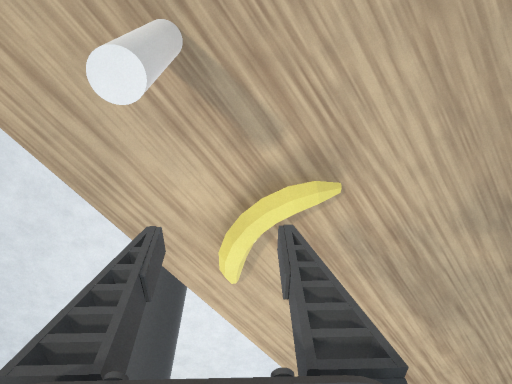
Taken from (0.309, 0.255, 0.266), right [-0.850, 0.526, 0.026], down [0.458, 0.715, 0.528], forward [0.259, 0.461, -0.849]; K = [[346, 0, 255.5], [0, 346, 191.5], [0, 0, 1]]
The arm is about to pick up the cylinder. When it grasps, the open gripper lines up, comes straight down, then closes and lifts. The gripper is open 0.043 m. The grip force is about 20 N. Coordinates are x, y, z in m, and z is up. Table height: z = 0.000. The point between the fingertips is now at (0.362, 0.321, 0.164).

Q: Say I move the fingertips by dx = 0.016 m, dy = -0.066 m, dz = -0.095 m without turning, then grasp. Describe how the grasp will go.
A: It's held firmly, and lifts cleanly.

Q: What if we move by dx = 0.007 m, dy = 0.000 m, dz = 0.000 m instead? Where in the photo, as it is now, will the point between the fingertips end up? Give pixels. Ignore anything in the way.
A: (207, 245)

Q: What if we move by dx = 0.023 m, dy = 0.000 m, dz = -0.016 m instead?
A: (179, 236)

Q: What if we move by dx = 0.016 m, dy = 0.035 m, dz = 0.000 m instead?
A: (237, 305)

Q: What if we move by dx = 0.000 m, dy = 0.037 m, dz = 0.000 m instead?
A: (270, 294)

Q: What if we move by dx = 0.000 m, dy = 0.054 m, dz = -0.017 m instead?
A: (286, 288)

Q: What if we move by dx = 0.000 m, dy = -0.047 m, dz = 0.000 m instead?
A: (136, 141)

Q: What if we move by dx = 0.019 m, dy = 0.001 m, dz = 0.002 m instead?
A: (181, 263)

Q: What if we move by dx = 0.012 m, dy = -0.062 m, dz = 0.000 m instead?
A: (73, 121)
